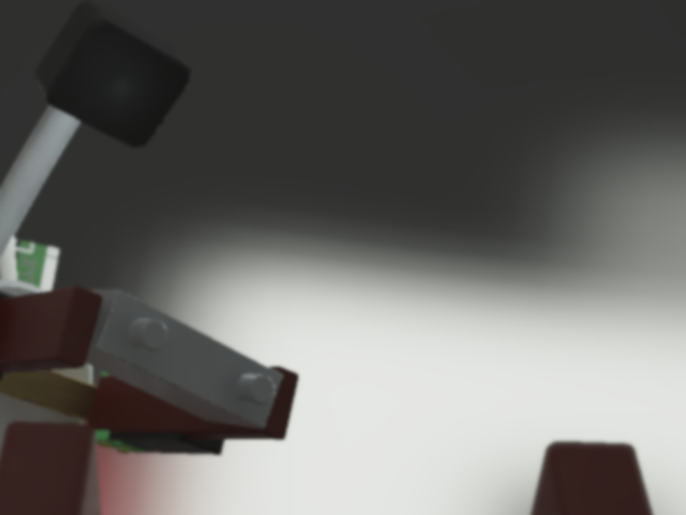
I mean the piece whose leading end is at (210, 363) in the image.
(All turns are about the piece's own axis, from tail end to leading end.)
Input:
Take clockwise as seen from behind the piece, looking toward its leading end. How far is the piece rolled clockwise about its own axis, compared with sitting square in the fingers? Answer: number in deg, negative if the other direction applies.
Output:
-5

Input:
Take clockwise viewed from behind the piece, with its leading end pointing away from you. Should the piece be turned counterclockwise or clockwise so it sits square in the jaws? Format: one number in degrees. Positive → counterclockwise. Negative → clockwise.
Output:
-5
